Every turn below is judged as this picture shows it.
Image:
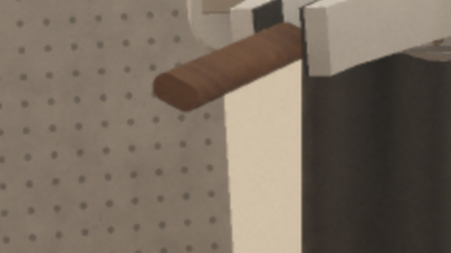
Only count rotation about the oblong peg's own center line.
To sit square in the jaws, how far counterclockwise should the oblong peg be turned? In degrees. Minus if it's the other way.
28
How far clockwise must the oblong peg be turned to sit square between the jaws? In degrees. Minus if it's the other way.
-28
